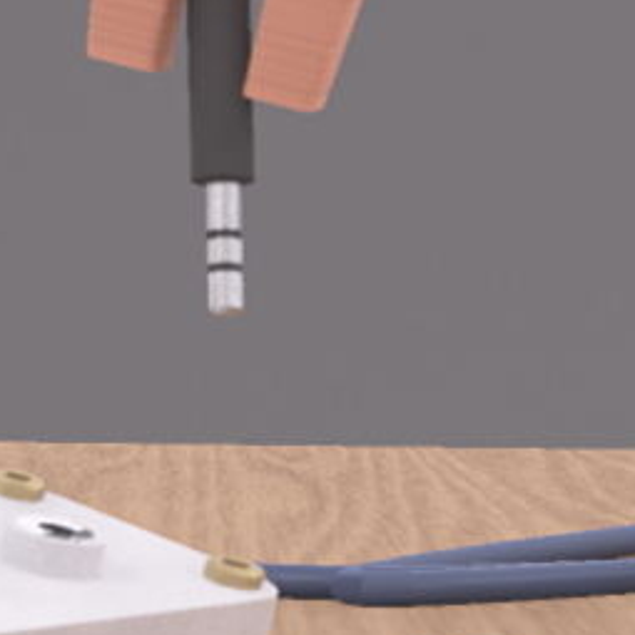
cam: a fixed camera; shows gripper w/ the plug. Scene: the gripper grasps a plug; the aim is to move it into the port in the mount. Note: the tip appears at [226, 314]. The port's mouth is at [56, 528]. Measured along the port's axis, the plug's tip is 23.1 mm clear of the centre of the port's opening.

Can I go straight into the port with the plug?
Not yet. Swing the plug's back end 13 deg to the right and 20 deg nearer to the camera, pivoting on its tip. Shift the plug 12.4 mm to the left and 13.2 mm nearer to the camera. Then guide it straight in.
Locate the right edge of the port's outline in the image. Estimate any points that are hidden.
[76, 533]
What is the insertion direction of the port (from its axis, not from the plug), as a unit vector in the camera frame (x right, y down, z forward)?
[-0.23, 0.94, 0.27]
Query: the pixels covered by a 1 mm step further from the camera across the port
2.3
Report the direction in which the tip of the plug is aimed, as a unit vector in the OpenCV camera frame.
[0.03, 1.00, -0.04]
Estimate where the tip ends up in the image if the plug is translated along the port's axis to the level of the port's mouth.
[180, 525]
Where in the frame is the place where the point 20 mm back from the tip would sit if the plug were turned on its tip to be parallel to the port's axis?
[267, 126]
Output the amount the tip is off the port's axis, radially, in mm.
18.1 mm
